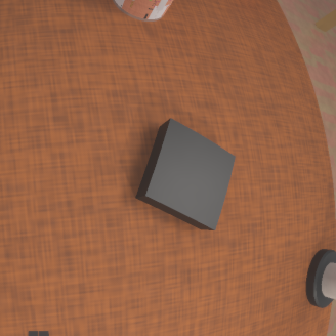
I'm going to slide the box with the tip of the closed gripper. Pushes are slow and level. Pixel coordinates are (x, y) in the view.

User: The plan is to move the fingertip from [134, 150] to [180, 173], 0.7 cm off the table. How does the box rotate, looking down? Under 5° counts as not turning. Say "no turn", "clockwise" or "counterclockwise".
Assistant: no turn
